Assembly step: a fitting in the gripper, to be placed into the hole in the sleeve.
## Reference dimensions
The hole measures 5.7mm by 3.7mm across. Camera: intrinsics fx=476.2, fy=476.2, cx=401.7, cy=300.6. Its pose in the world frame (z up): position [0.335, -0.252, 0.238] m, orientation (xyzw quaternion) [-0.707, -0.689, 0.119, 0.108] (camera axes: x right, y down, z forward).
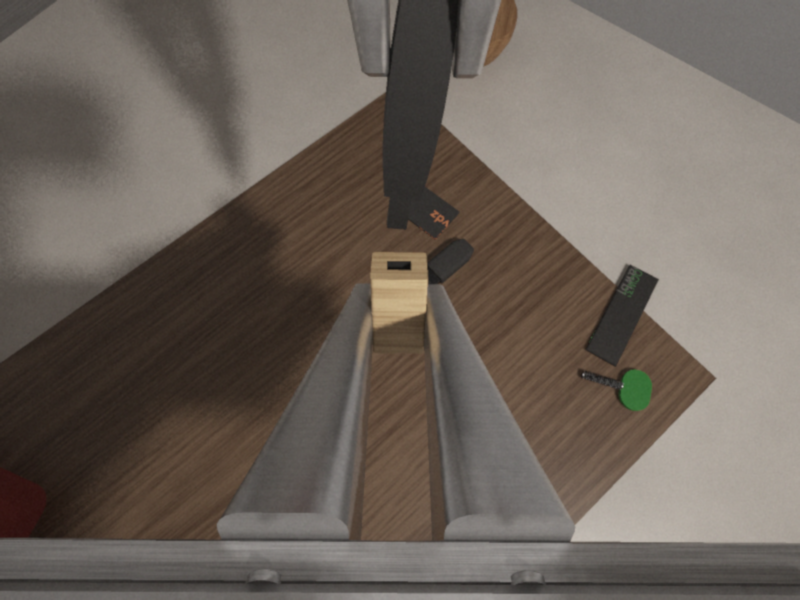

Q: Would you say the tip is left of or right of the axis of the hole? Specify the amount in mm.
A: 0.7 mm left

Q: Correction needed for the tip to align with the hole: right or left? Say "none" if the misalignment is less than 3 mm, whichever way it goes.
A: none

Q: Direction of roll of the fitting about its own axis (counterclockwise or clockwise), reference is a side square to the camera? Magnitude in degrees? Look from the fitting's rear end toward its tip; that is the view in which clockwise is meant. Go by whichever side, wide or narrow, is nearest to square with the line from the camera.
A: 6.1° counterclockwise

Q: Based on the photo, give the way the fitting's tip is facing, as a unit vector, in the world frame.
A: [0.55, -0.16, -0.82]

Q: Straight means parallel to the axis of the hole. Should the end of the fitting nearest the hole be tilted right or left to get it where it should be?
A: right

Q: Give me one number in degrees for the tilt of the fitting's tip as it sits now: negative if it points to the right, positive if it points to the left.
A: +6.8°

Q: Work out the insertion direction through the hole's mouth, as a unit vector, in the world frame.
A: [0.52, -0.04, -0.85]

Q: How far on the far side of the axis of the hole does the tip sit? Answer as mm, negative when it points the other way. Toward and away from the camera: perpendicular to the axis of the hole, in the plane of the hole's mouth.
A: 13.7

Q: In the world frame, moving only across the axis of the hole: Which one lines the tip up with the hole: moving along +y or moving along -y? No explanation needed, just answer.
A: +y

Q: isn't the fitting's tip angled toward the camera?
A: yes

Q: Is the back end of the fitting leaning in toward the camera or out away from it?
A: away
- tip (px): x=396, y=226
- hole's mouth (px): x=399, y=265
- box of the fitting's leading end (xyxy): [386, 222, 406, 230]
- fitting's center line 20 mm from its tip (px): x=407, y=149
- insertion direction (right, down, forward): [-0.01, 0.77, 0.64]
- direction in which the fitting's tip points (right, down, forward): [-0.13, 0.78, 0.61]
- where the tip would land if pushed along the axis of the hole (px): x=396, y=234
